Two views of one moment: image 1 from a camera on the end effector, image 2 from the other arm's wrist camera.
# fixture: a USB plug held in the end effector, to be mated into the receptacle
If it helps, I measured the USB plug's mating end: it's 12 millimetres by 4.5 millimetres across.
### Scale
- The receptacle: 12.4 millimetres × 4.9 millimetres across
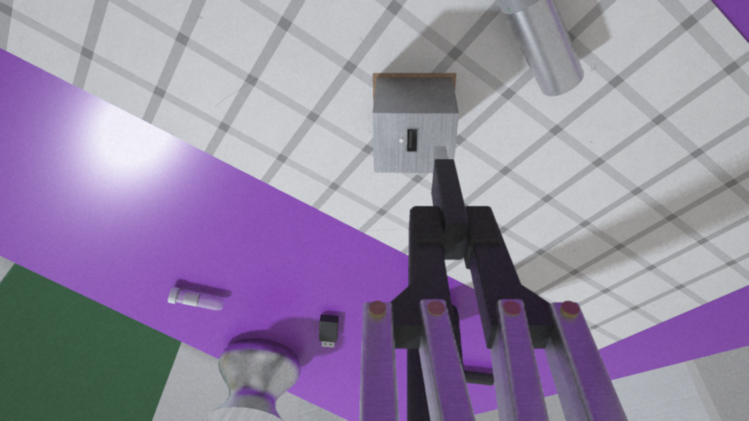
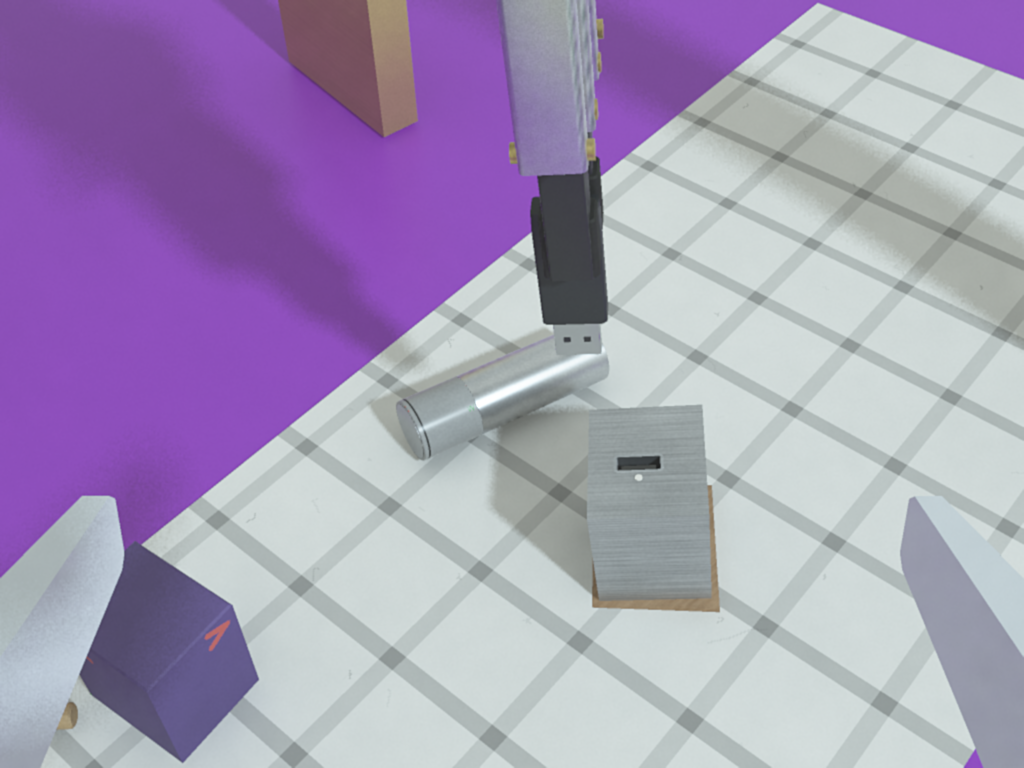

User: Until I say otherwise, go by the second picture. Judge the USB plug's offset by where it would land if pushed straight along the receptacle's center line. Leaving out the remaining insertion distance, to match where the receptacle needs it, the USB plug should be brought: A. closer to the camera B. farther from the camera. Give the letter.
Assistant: A
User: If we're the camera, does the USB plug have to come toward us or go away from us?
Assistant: toward us
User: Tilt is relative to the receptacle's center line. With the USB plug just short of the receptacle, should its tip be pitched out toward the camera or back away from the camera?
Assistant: Back away from the camera
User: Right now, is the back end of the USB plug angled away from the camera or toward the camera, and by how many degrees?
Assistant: Away from the camera, 2.8 degrees
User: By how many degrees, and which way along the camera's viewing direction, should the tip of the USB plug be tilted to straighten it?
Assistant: 2.8° away from the camera
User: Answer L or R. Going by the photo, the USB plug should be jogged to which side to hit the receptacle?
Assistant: R
